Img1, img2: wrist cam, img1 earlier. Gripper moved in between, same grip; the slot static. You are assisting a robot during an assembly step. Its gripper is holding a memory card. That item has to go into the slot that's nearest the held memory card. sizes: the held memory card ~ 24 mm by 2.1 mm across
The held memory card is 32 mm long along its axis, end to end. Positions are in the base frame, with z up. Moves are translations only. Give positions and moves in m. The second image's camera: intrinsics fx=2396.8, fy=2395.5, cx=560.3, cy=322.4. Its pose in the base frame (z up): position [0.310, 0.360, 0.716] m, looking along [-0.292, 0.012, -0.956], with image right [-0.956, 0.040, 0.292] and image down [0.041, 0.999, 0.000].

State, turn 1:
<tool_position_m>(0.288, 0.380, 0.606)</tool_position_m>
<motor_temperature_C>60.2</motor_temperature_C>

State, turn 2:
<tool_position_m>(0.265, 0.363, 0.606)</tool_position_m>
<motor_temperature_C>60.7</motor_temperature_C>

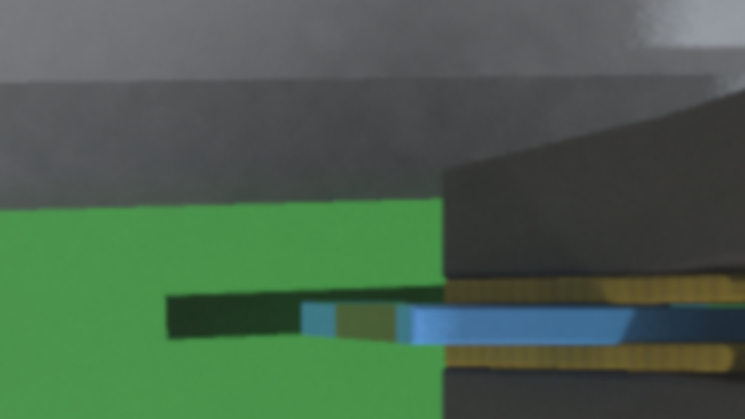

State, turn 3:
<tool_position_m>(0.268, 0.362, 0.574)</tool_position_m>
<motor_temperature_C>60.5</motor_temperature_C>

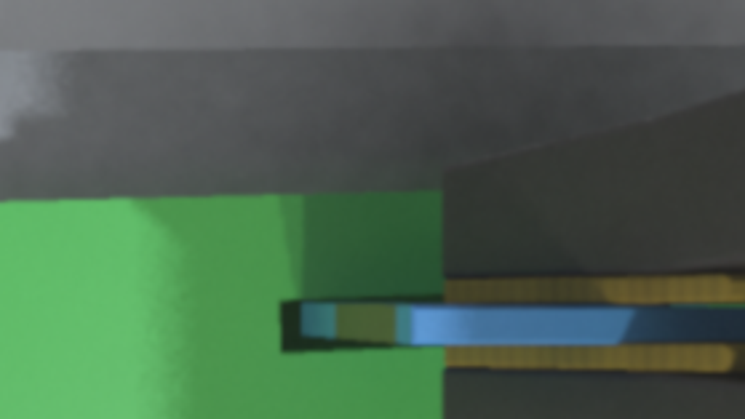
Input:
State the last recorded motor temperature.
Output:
60.5 C

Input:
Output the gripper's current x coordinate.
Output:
0.268

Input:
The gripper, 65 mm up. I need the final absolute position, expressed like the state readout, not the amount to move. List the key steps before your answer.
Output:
Now at (0.268, 0.362, 0.574)
Move by (0.000, 0.000, 0.065)
x: 0.268 + 0.000 = 0.268
y: 0.362 + 0.000 = 0.362
z: 0.574 + 0.065 = 0.639
Answer: (0.268, 0.362, 0.639)
